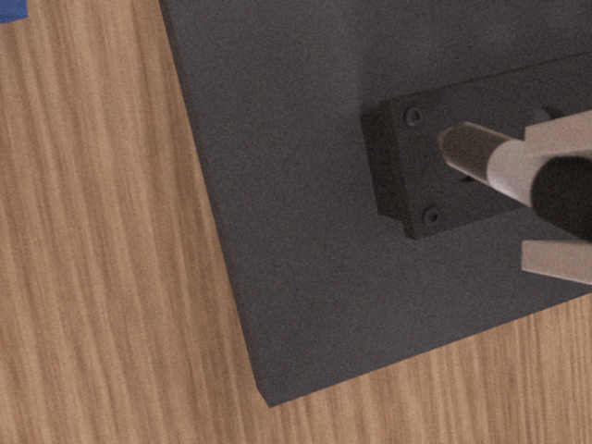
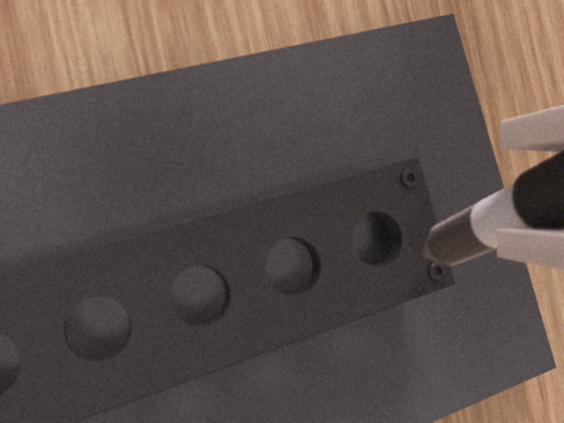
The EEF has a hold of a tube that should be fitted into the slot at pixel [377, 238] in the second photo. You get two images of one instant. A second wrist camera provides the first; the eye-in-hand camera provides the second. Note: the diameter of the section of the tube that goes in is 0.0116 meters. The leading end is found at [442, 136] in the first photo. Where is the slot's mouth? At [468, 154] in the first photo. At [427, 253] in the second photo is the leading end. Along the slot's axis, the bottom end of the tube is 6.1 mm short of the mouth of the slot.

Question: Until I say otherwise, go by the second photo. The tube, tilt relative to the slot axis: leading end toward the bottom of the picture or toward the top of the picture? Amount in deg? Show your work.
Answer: Leading end at [427, 253]
50 mm back along its center line: [550, 196]
If it were straight, that would be at [558, 246]
The difference has a component of 51.0 px toward the top of the picture
At about 4.99 px/mm, that's 51.0 / 4.99 = 10.2 mm
Its rear end leans asin(10.2 / 50) = 12° that way, so its leading end points toward the bottom of the picture
=> down, 12°
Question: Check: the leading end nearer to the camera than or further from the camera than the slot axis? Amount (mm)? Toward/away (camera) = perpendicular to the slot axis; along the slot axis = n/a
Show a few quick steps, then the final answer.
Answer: The second photo: leading end at [427, 253], slot at [377, 238]
The first photo: leading end at [442, 136], slot at [468, 154]
Let g be the gap along the axis, d the offset away from the second photo's camera, and s the offset downward in the second photo
s ≈ 5.1 mm
In the second photo it looks 13.1 mm out along the axis: 0.44 g + 0.9 d - 0.03 s = 13.1
In the first photo it looks -6.9 mm out along the axis: 0.54 g - 0.84 d - 0.06 s = -6.9
Solving: g = 6.1 mm, d = 11.8 mm
=> further, 11.8 mm
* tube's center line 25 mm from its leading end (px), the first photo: [496, 160]
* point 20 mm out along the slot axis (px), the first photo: [512, 157]
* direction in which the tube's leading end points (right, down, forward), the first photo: [-0.29, -0.34, 0.90]
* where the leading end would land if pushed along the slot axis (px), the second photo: [416, 253]
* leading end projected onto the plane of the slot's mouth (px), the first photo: [430, 136]
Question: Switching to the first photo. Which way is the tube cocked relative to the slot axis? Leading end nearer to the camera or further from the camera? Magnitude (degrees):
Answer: 0°
